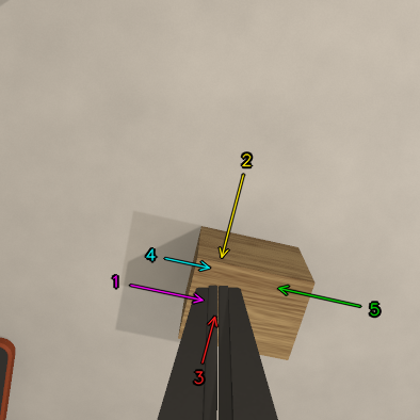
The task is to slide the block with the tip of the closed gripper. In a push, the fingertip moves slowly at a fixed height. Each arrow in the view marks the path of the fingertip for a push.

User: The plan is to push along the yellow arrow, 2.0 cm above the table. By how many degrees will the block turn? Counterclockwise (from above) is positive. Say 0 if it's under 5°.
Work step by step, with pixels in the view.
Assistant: The push goes from (243, 174) to (221, 257).
In the view, it goes mostly down.
The center of mass is at (242, 289).
The push's line passes left of the center of mass.
Pushing down, left of the center of mass, turns it counterclockwise.
Answer: 18
